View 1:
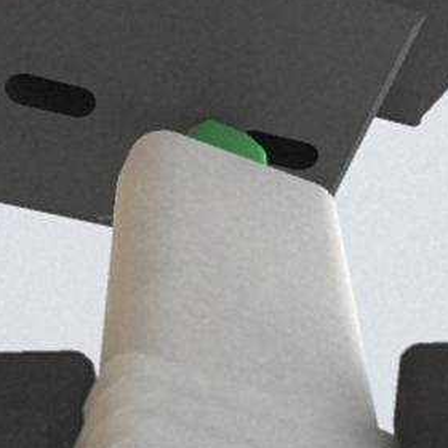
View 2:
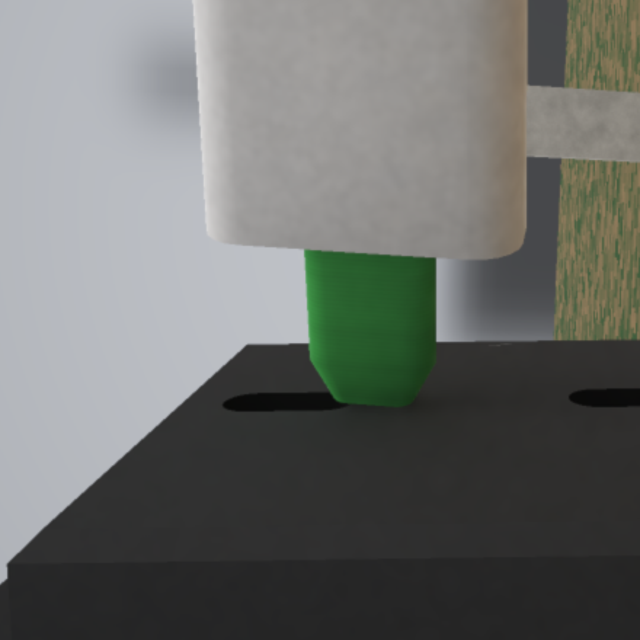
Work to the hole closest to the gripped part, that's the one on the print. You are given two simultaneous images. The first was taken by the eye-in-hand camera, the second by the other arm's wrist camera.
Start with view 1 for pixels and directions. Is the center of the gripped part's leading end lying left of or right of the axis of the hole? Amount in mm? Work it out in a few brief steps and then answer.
Tip at (224, 136), hole at (276, 150)
Gap along the axis ≈ 0.5 mm
Pushed straight in, it lands at (224, 132)
Its miss has a component of 52.3 px left
Scale that way ≈ 9.69 px/mm
Offset = 52.3 / 9.69 = 5.4 mm
Final answer: 5.4 mm left

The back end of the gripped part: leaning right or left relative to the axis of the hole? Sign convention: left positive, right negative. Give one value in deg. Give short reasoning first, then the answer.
Tip at (224, 136)
30 mm back along its center line: (234, 324)
If it were straight, that would be at (217, 398)
The difference has a component of 18.6 px right
At about 13.47 px/mm, that's 18.6 / 13.47 = 1.4 mm
Its back end leans asin(1.4 / 30) = 3° that way, so its tip points left
Final answer: -3

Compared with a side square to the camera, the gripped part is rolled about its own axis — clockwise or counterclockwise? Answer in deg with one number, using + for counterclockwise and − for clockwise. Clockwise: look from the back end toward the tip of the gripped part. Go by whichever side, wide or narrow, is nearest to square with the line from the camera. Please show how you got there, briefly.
Across its tip, its midline runs from (199, 127) to (249, 145)
Square to the camera, that would run from (197, 138) to (251, 134)
So it's rolled about 26° clockwise
Final answer: -26

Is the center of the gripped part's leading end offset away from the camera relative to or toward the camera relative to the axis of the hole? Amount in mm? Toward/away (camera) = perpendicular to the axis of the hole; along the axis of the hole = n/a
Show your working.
View 1: tip at (224, 136), hole at (276, 150)
View 2: tip at (374, 395), hole at (289, 401)
Let g be the gap along the axis, d the offset away from view 1's camera, and s the offset to the right in view 1
s ≈ -5.4 mm
In view 1 it looks -1.7 mm out along the axis: 0.67 g + 0.75 d + 0.03 s = -1.7
In view 2 it looks -0.1 mm out along the axis: 0.95 g + 0.3 d - 0.03 s = -0.1
Solving: g = 0.5 mm, d = -2.5 mm
Final answer: 2.5 mm toward

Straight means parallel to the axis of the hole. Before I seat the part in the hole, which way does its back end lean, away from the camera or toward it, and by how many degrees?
Toward the camera, by 14 degrees.

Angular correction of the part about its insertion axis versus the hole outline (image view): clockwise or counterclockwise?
counterclockwise

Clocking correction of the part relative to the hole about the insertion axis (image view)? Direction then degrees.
CCW 6 deg
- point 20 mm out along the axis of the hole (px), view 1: (283, 306)
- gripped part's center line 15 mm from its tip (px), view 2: (368, 187)
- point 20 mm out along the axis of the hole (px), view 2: (279, 109)
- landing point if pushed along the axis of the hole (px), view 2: (374, 403)
